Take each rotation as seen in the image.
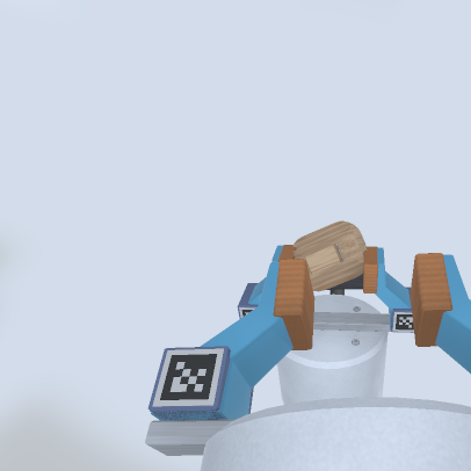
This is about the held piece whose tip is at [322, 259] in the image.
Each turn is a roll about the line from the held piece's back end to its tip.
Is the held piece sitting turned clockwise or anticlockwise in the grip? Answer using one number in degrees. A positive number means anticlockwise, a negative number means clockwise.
+24
